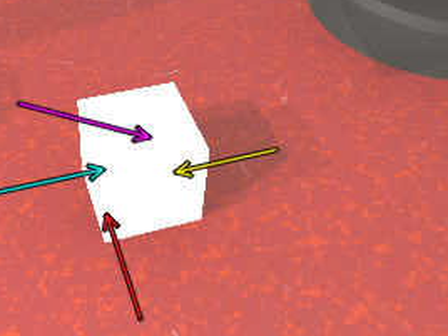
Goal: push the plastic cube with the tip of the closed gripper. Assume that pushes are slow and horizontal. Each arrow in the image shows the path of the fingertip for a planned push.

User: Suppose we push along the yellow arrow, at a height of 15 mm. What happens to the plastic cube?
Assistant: It slides, and turns clockwise by about 35° (seen from above).
